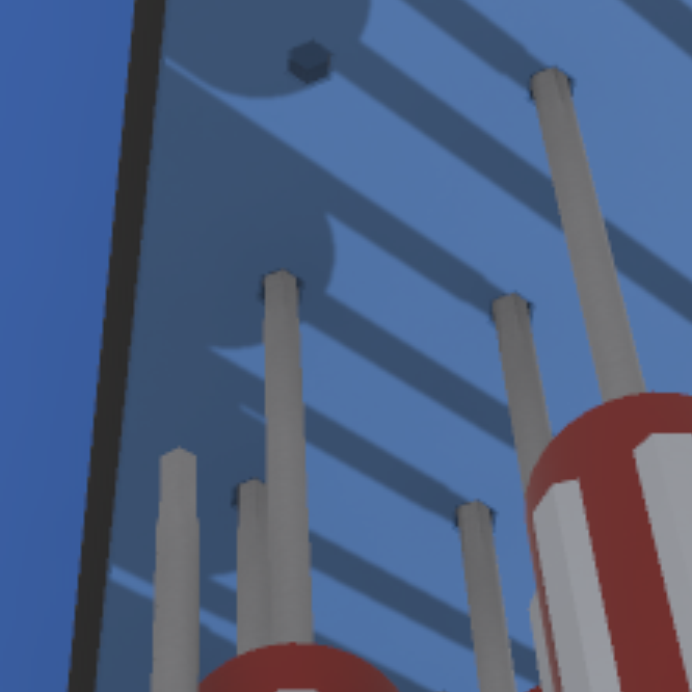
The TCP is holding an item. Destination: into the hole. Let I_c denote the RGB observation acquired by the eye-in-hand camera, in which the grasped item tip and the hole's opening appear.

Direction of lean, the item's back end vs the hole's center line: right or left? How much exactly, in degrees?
0.4 degrees right
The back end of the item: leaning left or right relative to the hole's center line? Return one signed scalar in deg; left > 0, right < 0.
-0.4
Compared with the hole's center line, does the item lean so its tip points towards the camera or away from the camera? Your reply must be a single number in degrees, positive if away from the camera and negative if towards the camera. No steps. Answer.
2.6
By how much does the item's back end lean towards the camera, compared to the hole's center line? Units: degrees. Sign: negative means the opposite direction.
2.6
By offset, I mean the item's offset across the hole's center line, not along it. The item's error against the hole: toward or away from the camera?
Away
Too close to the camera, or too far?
Too far.
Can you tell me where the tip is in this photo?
(178, 464)
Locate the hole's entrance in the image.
(310, 64)
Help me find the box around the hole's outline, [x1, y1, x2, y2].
[289, 43, 331, 84]
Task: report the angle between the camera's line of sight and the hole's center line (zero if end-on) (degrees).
21.4
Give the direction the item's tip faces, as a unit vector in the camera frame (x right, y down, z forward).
[0.00, -0.49, 0.87]
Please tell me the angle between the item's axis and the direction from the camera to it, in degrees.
26.2
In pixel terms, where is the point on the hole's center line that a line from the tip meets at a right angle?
(323, 280)
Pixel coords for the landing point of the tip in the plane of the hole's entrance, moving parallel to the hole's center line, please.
(185, 230)
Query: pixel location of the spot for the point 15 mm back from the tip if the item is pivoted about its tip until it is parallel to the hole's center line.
(175, 567)
